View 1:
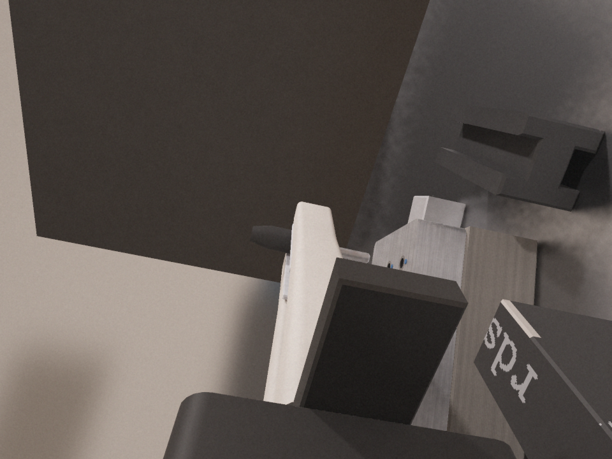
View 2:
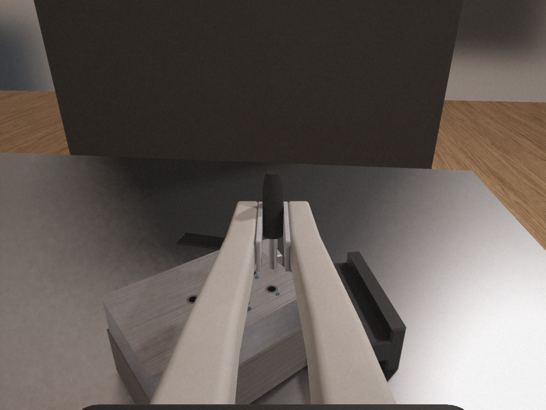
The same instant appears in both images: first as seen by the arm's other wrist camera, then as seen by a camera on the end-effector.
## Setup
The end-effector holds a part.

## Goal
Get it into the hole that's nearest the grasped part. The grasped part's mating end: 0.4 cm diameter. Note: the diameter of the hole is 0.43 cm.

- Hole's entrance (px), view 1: x=401, y=263
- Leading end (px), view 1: x=368, y=258
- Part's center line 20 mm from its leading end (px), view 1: x=320, y=248
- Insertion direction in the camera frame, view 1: [0.97, 0.20, 0.10]
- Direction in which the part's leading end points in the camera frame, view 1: [0.97, 0.21, 0.07]
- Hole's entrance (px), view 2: x=271, y=289
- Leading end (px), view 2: x=273, y=268
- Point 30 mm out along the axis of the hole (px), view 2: x=271, y=236
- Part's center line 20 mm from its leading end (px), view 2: x=273, y=230
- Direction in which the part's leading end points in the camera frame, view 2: [0.00, 0.91, 0.42]
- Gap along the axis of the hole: 14.6 mm
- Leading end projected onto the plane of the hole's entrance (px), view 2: x=273, y=293
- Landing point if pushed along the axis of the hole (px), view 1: x=403, y=265

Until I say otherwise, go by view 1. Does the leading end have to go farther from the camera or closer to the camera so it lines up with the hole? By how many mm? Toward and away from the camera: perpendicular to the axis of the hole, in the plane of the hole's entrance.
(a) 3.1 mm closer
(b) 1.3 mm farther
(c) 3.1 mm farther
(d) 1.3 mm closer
c

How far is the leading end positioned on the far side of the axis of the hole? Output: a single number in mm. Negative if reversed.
-3.1

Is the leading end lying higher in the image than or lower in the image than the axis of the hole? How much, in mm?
0.8 mm lower

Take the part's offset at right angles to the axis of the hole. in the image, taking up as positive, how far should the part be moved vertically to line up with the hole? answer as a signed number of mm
+0.8 mm

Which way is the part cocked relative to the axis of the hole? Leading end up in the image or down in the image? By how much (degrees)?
1 degree down
